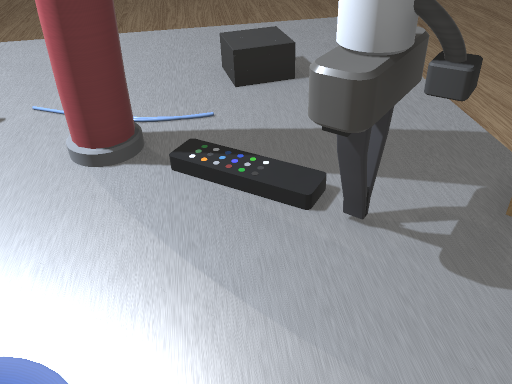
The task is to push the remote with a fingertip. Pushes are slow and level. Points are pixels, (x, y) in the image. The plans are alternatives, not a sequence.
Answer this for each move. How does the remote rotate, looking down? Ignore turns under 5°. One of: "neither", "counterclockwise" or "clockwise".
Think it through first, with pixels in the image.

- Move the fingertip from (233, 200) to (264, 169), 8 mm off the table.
Center of mass: (244, 170)
Looking along the push, its line passes 16 mm right of the center of mass.
Pushing on the right turns it counterclockwise.
Answer: counterclockwise

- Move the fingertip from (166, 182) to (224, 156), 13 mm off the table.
Center of mass: (244, 170)
Looking along the push, its line passes 34 mm left of the center of mass.
Pushing on the left turns it clockwise.
Answer: clockwise

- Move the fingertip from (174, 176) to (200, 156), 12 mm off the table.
Center of mass: (244, 170)
Looking along the push, its line passes 59 mm left of the center of mass.
Pushing on the left turns it clockwise.
Answer: clockwise

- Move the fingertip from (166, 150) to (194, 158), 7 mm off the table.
Center of mass: (244, 170)
The line of the push goes through the center of mass.
That leaves almost no lever to turn it.
Answer: neither

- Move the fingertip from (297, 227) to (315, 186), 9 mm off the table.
Center of mass: (244, 170)
Looking along the push, its line passes 80 mm right of the center of mass.
Pushing on the right turns it counterclockwise.
Answer: counterclockwise

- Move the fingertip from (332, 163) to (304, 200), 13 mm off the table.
Center of mass: (244, 170)
Looking along the push, its line passes 82 mm left of the center of mass.
Pushing on the left turns it clockwise.
Answer: clockwise
